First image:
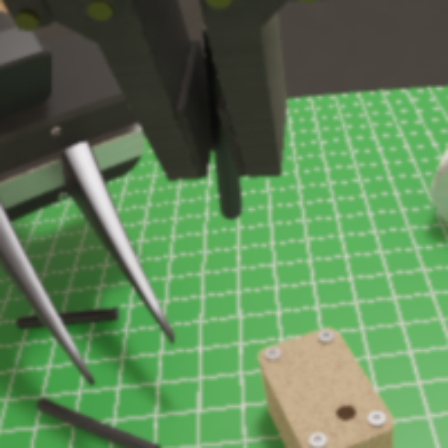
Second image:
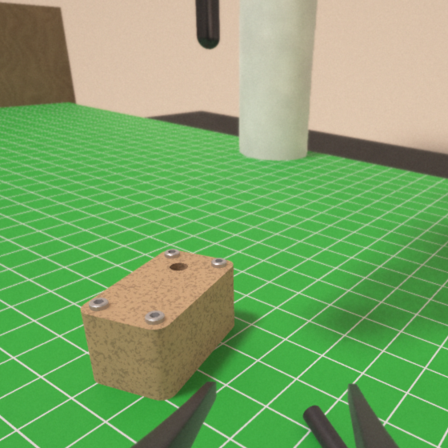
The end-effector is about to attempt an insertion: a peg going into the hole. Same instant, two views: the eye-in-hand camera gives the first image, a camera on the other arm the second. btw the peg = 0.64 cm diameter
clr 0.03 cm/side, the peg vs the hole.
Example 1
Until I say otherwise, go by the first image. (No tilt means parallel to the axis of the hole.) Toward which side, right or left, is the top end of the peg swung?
right
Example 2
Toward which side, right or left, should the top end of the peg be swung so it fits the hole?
left
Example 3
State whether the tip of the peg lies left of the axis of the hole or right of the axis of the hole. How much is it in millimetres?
26.8 mm left
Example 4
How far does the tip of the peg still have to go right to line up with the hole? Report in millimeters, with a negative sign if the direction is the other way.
26.8
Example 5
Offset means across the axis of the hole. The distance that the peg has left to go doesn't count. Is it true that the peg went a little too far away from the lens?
Yes
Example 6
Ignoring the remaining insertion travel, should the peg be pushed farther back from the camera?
No.
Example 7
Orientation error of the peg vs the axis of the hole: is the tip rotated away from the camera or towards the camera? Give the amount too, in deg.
4° away
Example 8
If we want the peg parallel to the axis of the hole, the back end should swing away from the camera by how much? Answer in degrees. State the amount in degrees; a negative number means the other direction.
4
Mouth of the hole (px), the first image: (346, 412)
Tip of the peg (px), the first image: (232, 217)
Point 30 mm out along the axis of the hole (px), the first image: (341, 350)
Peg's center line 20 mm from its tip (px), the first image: (226, 155)
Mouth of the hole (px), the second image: (178, 266)
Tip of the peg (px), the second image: (208, 49)
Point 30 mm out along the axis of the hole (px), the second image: (173, 192)
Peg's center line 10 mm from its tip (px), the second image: (207, 8)
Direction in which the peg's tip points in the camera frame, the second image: [-0.05, 0.92, 0.39]
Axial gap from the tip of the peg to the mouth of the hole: 78.6 mm
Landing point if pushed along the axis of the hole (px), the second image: (217, 294)
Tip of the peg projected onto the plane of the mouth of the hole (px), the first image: (266, 408)
